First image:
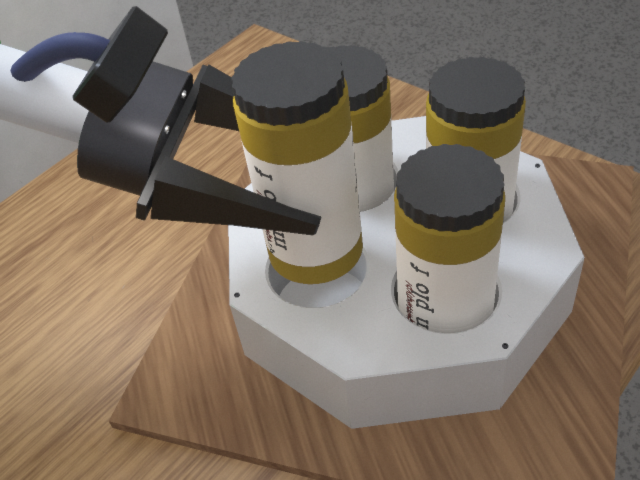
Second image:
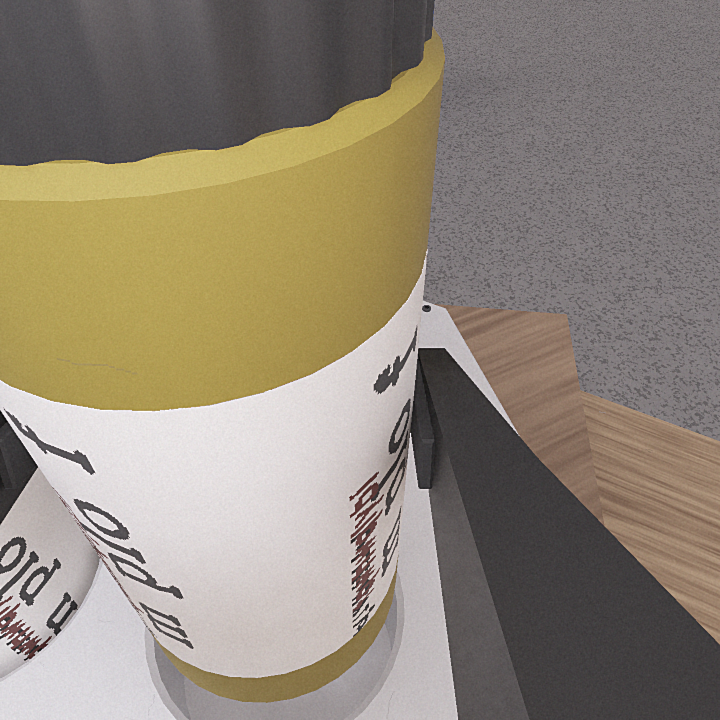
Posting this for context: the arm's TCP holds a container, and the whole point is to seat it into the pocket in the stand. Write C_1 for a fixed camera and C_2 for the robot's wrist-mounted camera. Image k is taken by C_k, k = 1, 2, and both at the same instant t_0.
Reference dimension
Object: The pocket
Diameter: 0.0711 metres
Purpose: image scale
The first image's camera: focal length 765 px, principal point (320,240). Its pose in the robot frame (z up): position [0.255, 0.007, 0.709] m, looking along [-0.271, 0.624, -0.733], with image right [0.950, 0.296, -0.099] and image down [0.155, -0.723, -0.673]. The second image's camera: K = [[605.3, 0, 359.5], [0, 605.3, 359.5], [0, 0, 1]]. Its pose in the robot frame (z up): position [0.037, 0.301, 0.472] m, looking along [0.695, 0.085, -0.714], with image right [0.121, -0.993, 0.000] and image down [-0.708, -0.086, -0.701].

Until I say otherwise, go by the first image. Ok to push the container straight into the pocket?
Yes. It's lined up and straight, so guide it straight in.
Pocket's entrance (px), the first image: (316,266)
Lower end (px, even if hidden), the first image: (315,249)
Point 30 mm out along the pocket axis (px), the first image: (312,238)
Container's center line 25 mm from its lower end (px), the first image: (311,224)
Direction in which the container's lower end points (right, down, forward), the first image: [0.11, 0.67, 0.73]
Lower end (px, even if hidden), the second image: (274,570)
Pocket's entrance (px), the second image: (276,605)
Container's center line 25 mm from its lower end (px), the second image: (263,523)
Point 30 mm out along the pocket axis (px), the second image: (264,557)
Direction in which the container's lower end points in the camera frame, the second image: [0.00, 0.70, 0.72]
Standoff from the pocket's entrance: 19.9 mm
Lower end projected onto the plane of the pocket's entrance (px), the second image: (281,600)
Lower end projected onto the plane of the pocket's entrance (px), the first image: (318,267)
